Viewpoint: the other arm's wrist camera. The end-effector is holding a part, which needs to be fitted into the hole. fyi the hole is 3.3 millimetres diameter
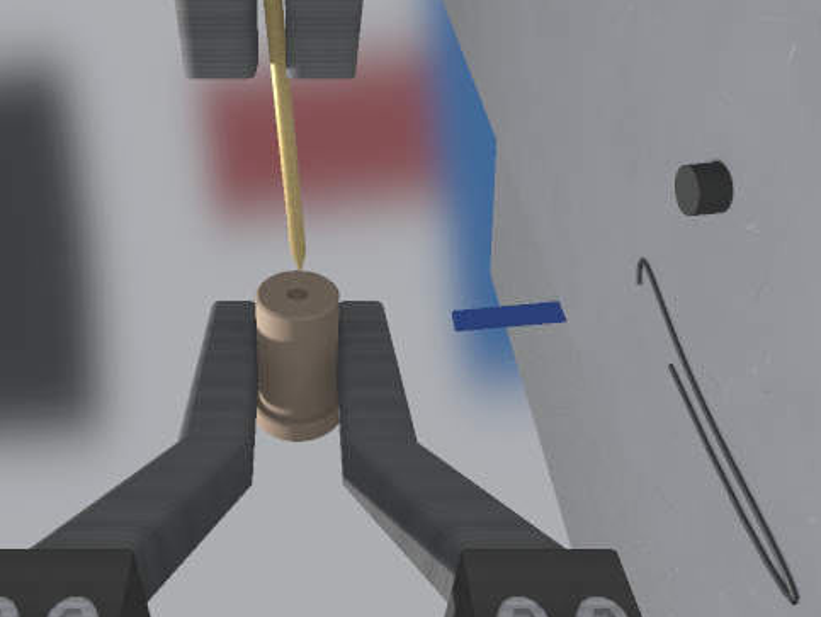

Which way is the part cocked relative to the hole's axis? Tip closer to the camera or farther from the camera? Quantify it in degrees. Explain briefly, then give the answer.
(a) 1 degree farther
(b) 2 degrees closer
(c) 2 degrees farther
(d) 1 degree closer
If it were straight, the part would be seen about 56° from end-on
It's seen about 54° from end-on
Its tail end leans 56 - 54 = 2° closer to the camera, so its tip points farther from the camera
Final answer: c
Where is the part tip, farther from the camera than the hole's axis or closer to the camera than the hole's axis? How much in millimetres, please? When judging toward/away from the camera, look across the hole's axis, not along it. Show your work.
Tip at (300, 270), hole at (297, 292)
Gap along the axis ≈ 5.7 mm
Pushed straight in, it lands at (300, 302)
Its miss has a component of 9.9 px closer to the camera
Scale that way ≈ 3.91 px/mm
Offset = 9.9 / 3.91 = 2.5 mm
Final answer: 2.5 mm closer
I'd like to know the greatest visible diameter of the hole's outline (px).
21
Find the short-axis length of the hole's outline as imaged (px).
12
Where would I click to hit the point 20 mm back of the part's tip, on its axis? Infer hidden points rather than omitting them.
(287, 147)
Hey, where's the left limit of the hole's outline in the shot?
(286, 292)
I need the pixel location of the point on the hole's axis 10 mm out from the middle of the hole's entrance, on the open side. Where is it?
(297, 236)
